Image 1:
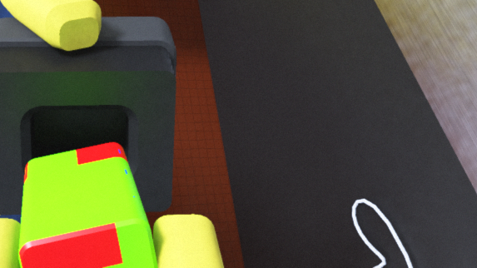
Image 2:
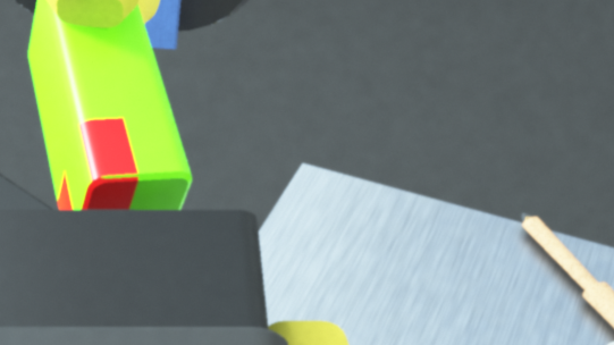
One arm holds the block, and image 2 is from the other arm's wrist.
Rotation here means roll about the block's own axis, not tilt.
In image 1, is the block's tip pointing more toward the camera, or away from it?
Away
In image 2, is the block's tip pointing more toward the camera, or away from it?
Toward
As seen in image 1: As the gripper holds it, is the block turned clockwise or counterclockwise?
Counterclockwise
